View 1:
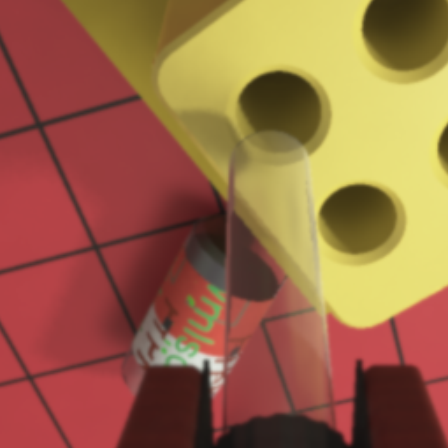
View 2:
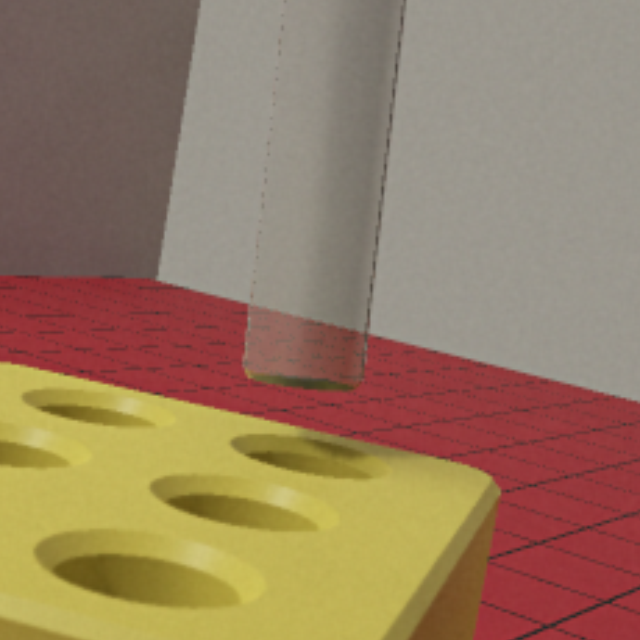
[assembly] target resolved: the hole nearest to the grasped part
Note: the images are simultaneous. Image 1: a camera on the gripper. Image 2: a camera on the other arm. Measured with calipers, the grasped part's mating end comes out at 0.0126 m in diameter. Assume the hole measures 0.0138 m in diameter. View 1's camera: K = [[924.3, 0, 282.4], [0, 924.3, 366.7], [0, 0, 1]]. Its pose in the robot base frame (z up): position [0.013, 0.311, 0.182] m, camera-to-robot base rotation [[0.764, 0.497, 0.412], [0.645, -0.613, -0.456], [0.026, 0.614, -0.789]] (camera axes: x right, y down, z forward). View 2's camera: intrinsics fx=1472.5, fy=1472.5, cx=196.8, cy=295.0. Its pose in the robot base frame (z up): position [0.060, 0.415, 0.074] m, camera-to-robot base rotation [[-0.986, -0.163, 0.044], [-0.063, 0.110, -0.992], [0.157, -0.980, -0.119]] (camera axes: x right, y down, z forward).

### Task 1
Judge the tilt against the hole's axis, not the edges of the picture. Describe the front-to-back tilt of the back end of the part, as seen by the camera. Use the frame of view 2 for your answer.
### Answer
Leaning away from the camera
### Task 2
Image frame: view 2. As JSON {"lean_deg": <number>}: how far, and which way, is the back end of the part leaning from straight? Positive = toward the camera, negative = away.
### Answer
{"lean_deg": -3}
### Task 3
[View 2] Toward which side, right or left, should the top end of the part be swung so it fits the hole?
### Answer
right
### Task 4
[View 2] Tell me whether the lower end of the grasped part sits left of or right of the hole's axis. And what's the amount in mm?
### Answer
Left, 2 mm
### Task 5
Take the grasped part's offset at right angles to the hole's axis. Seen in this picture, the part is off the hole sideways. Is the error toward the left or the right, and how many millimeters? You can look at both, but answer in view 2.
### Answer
Toward the left, 2 mm
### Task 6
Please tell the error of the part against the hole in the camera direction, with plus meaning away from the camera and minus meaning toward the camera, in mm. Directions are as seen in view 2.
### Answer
+5 mm
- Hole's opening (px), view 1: [278, 116]
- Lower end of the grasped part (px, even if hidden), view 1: [269, 164]
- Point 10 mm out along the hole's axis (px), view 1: [280, 143]
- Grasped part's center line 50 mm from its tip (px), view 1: [277, 385]
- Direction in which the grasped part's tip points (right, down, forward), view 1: [-0.03, -0.67, 0.74]
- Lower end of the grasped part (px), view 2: [301, 382]
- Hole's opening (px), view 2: [310, 455]
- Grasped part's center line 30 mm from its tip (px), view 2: [333, 95]
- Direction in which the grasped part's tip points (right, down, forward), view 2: [-0.11, 0.99, 0.06]
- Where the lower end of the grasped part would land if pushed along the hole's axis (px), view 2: [291, 442]
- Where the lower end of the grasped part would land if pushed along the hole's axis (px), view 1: [268, 146]
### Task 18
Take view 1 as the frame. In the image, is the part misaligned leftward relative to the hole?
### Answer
Yes
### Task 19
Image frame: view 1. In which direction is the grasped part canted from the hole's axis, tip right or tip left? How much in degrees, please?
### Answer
0 degrees
